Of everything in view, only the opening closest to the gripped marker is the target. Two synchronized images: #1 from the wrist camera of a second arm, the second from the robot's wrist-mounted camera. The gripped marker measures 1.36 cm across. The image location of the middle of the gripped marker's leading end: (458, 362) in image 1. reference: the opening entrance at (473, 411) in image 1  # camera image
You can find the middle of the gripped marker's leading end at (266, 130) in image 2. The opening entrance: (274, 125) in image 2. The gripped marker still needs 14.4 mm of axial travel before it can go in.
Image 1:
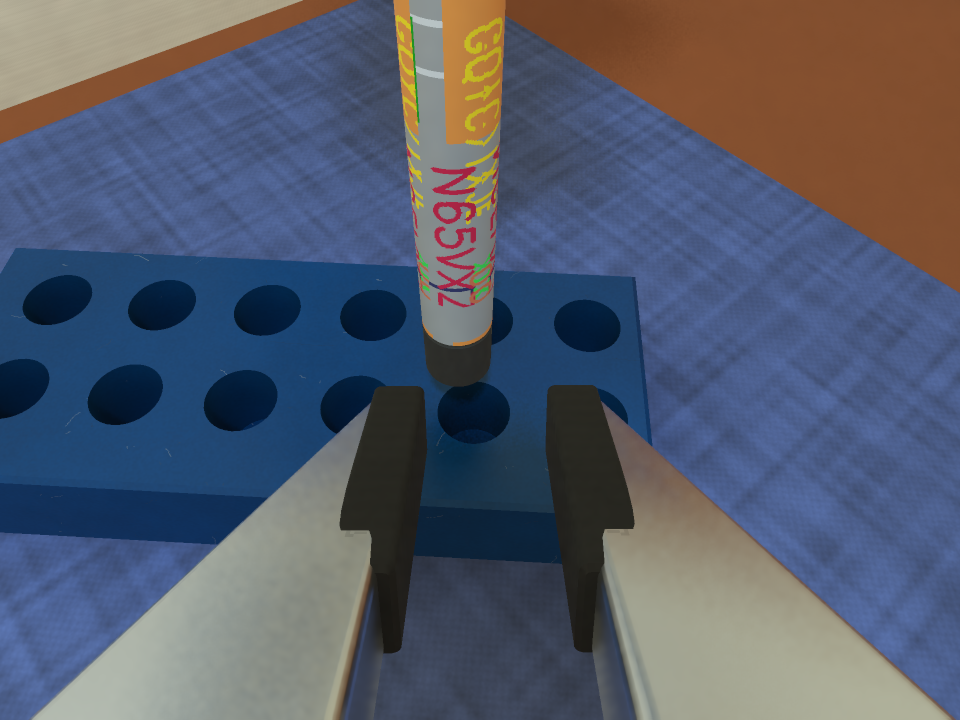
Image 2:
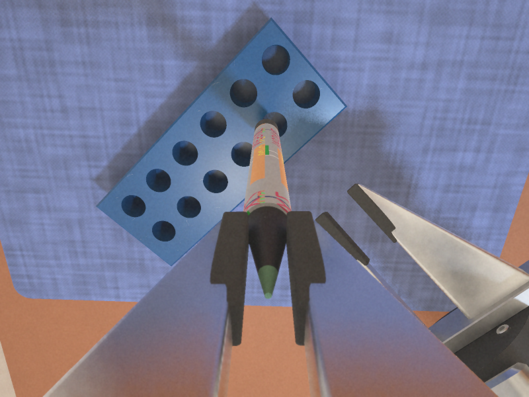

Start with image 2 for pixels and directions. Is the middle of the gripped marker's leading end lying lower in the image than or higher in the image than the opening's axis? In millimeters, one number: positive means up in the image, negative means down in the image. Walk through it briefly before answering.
Leading end at (266, 130), opening at (274, 125)
Gap along the axis ≈ 14.4 mm
Pushed straight in, it lands at (266, 125)
Its miss has a component of 0.2 px down in the image
Scale that way ≈ 1.63 px/mm
Offset = 0.2 / 1.63 = 0.1 mm
Answer: -0.1
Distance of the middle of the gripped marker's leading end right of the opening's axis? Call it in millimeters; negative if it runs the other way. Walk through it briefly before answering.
Leading end at (266, 130), opening at (274, 125)
Gap along the axis ≈ 14.4 mm
Pushed straight in, it lands at (266, 125)
Its miss has a component of 7.8 px left
Scale that way ≈ 1.62 px/mm
Offset = 7.8 / 1.62 = 4.8 mm
Answer: -4.8
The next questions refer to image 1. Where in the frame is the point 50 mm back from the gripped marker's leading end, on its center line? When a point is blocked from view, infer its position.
(453, 174)
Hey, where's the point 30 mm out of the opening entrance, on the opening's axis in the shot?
(474, 330)
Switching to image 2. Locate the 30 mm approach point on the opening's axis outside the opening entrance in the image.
(275, 136)
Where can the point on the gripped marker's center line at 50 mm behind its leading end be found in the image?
(266, 153)
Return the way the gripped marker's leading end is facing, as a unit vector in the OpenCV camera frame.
[0.00, -0.38, 0.92]
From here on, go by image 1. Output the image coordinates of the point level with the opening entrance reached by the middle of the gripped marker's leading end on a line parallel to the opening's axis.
(459, 398)
